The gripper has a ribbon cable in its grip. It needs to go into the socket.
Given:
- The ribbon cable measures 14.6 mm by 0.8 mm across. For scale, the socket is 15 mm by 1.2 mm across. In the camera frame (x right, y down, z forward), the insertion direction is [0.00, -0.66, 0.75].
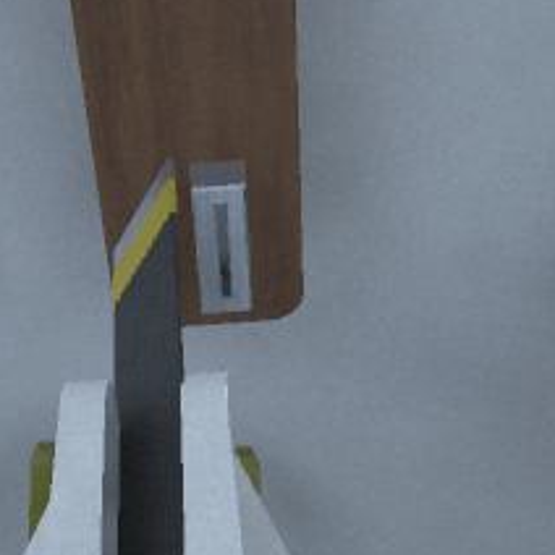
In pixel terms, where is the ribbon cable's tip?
[143, 206]
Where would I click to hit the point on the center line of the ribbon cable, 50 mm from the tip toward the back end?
[150, 547]
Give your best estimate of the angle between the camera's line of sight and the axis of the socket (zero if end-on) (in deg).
41°
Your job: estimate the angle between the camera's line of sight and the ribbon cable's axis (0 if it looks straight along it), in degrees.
36°
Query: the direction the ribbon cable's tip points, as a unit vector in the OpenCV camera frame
[-0.01, -0.61, 0.79]
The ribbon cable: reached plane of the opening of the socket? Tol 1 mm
no
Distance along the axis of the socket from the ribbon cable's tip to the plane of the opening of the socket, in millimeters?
4.6 mm
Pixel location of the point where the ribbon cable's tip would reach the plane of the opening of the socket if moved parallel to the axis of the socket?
[142, 181]
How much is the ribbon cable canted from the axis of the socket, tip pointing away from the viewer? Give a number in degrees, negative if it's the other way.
3
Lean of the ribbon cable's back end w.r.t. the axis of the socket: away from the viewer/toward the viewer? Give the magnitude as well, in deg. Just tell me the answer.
toward, 3°
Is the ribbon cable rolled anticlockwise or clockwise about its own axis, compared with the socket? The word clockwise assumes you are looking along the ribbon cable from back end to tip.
clockwise
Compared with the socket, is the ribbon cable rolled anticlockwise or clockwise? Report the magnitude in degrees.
clockwise, 31°
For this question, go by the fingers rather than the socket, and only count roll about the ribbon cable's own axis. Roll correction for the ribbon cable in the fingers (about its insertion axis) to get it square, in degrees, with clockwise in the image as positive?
-31°
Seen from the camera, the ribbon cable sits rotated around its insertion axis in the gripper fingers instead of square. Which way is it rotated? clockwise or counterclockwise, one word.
clockwise
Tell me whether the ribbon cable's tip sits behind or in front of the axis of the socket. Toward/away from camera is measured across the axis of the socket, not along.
in front
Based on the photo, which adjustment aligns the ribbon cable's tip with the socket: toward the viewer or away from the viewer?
away
